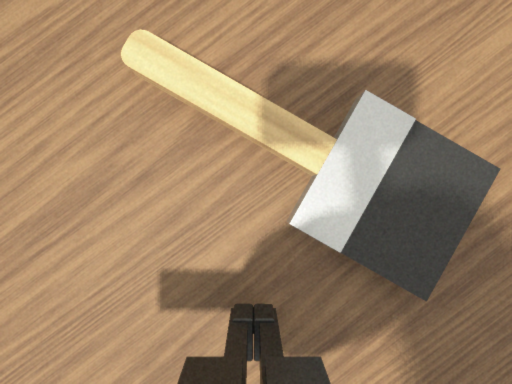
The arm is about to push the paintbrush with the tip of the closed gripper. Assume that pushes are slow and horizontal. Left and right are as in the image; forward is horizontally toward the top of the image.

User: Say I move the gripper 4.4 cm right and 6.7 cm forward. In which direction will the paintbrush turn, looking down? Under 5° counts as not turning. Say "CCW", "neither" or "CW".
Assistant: CCW

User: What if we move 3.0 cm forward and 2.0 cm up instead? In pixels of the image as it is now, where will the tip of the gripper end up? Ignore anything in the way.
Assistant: [253, 268]

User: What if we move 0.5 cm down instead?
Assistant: [253, 318]
